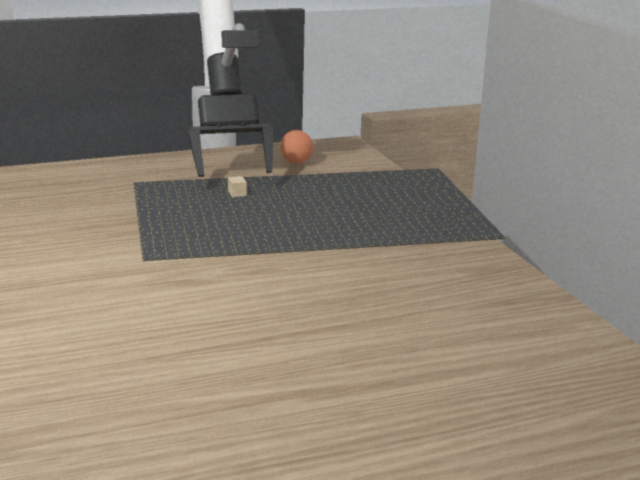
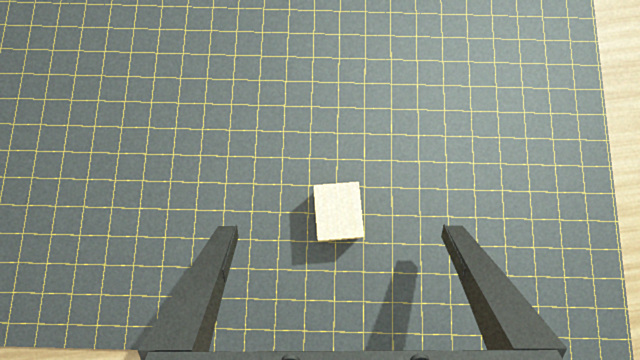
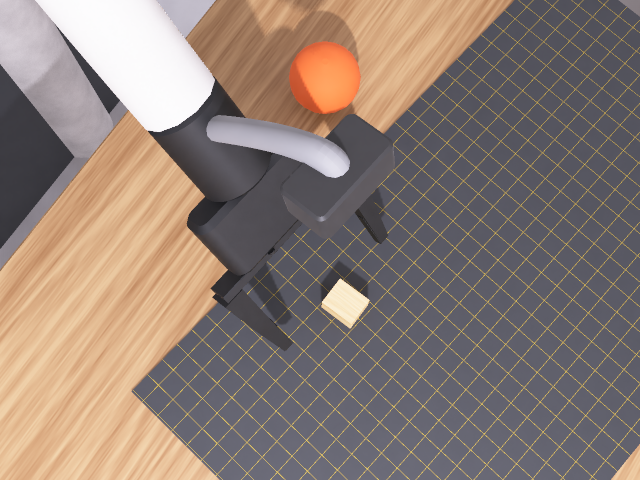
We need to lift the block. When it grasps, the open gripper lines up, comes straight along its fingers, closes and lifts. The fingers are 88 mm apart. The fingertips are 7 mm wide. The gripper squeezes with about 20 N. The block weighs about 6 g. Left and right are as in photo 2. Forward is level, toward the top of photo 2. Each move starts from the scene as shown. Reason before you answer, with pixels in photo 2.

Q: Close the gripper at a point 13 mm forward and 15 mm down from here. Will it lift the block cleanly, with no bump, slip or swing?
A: Open fingertips: (245, 205) and (430, 205)
Their height above the table: 9 mm
Way in: clear.
The fingers overlap it by 17 mm from their tips.
Width at the pads: 20 mm
Once gripped, the pads press on it head-on.
Weight: about 6 g
Center of mass: (337, 212)
The pads can hold that.
Answer: Yes

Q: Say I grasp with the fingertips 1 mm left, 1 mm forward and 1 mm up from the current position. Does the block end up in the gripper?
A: Open fingertips: (236, 229) and (441, 229)
Their height above the table: 25 mm
Way in: clear.
Between the pads: nothing. They close 4 mm short of it.
Answer: No.

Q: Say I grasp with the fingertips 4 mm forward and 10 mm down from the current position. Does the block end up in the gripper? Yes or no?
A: Open fingertips: (243, 222) and (435, 223)
Their height above the table: 15 mm
Way in: clear.
The fingers overlap it by 9 mm from their tips.
Width at the pads: 20 mm
Once gripped, the pads press on it head-on.
Weight: about 6 g
Center of mass: (337, 212)
The pads can hold that.
Answer: Yes

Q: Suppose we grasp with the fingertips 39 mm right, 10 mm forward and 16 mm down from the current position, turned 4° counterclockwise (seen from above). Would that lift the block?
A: Open fingertips: (327, 218) and (511, 206)
Their height above the table: 9 mm
Way in: a finger hits the block at (328, 239).
Answer: No
